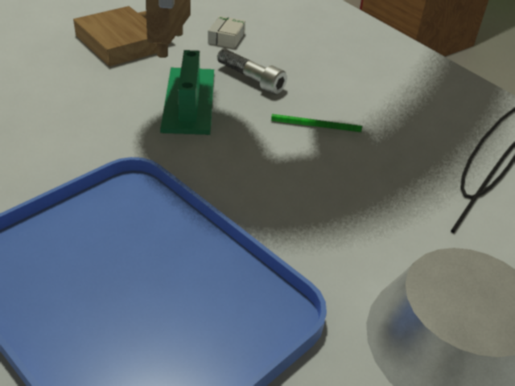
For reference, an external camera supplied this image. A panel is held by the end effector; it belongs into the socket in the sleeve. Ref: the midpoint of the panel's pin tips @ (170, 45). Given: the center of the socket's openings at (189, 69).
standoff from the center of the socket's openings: 10.3 mm
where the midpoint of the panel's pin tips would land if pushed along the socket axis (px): (171, 59)
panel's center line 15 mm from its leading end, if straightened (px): (169, 24)
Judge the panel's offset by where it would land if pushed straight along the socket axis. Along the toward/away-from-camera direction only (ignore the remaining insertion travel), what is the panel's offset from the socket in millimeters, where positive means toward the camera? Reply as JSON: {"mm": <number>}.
{"mm": -13.6}
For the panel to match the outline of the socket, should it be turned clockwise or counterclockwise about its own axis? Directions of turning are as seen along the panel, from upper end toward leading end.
counterclockwise
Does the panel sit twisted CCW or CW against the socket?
It sits twisted 9° CW.
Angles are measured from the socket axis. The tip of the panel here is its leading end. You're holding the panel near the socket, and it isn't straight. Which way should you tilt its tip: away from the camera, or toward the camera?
away
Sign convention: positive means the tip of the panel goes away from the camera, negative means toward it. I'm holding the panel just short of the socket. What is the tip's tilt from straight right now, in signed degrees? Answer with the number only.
-7
